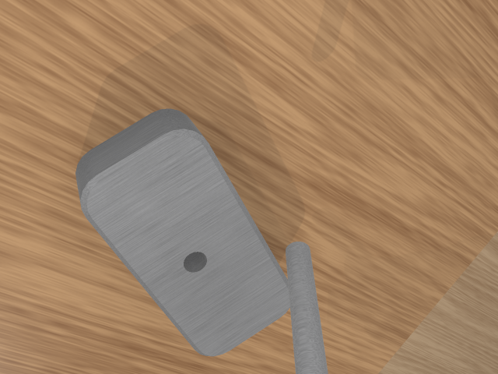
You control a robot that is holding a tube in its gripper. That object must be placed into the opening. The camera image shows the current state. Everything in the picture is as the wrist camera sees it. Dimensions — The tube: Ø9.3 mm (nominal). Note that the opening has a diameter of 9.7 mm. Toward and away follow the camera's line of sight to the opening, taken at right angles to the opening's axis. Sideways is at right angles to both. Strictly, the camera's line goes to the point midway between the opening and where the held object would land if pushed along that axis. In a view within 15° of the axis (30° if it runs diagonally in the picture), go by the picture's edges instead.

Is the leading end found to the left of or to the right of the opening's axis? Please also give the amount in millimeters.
36 mm right

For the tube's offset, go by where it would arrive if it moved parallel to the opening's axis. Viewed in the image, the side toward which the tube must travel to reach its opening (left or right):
Left

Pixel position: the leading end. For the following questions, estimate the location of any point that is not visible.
(297, 251)

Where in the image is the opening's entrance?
(195, 262)

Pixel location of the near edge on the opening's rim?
(189, 254)

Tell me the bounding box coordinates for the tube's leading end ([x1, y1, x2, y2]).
[285, 241, 310, 260]

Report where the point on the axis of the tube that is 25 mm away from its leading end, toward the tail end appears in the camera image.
(303, 299)

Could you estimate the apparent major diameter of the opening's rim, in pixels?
24

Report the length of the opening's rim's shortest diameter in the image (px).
19

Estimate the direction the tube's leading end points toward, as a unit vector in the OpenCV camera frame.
[0.00, -0.55, 0.84]

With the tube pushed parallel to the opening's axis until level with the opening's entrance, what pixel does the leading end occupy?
(274, 221)

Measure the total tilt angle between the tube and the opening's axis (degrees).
21.0
